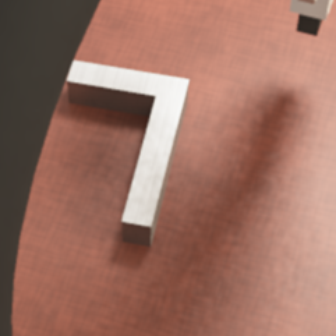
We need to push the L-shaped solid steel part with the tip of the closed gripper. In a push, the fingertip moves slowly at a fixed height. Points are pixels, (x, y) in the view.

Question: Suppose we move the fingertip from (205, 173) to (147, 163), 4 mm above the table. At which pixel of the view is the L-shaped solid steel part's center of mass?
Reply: (142, 134)

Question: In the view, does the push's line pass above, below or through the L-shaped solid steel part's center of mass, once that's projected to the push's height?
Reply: Below it

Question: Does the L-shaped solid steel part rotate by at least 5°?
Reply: Yes
